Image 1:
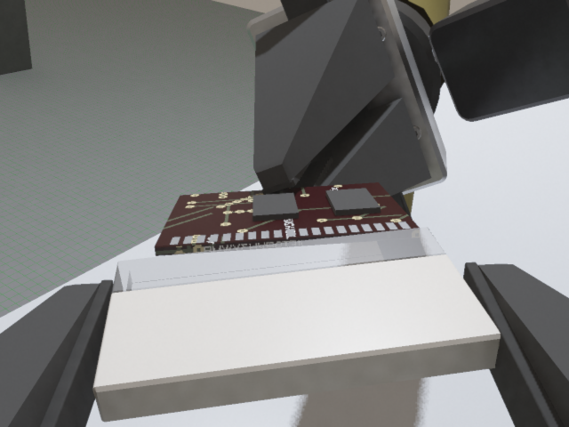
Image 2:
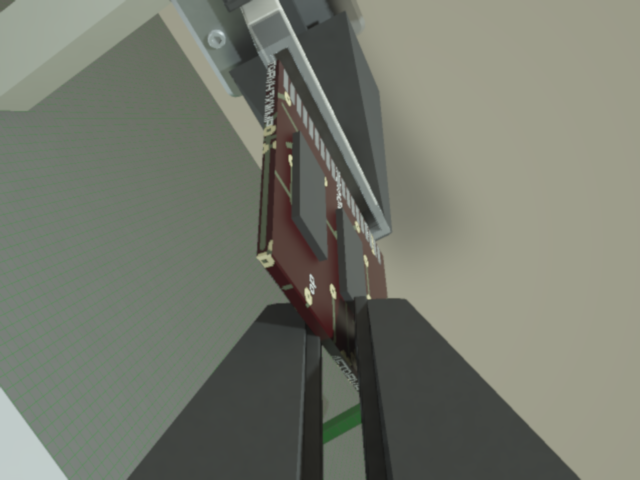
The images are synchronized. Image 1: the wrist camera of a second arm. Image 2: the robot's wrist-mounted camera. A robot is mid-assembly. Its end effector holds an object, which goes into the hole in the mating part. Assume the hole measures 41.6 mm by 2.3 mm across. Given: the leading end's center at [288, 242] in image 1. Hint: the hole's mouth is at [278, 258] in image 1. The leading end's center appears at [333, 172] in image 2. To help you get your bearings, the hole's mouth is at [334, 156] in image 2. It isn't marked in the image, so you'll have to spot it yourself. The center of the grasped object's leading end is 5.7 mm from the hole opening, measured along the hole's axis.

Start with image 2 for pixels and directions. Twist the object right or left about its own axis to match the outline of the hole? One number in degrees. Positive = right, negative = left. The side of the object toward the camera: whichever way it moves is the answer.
1
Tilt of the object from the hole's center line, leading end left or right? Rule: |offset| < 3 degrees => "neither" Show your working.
Leading end at [333, 172]
30 mm back along its center line: [342, 345]
If it were straight, that would be at [404, 335]
The difference has a component of 60.9 px left
At about 8.56 px/mm, that's 60.9 / 8.56 = 7.1 mm
Its tail end leans asin(7.1 / 30) = 14° that way, so its leading end points right
Final answer: Right
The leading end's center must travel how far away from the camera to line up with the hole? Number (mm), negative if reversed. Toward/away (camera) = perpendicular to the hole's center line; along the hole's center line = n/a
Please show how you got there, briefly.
Image 2: leading end at [333, 172], hole at [334, 156]
Image 1: leading end at [288, 242], hole at [278, 258]
Let g be the gap along the axis, d the offset away from image 2's camera, and s the offset to the right in image 2
s ≈ -1.2 mm
In image 2 it looks 2.1 mm out along the axis: 0.67 g + 0.74 d + 0.01 s = 2.1
In image 1 it looks 2.1 mm across the axis (right is positive): -1.0 d + 0.09 s = 2.1
Solving: g = 5.6 mm, d = -2.2 mm
Final answer: 2.2
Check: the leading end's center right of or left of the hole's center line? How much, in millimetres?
Left, 1.2 mm
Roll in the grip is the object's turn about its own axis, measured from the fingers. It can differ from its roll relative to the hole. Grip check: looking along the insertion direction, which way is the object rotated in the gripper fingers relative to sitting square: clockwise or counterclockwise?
Counterclockwise
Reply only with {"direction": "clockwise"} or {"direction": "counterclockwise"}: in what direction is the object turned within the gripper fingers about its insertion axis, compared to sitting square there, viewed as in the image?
{"direction": "counterclockwise"}
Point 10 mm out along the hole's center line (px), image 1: [270, 224]
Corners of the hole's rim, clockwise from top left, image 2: [272, 55], [287, 47], [381, 230], [369, 236]
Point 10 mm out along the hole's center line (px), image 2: [354, 199]
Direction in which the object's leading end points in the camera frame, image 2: [-0.03, -0.74, 0.67]
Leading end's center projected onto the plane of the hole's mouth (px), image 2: [323, 149]
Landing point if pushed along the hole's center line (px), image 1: [294, 262]
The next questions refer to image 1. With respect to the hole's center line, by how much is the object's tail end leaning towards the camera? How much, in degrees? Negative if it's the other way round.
-14
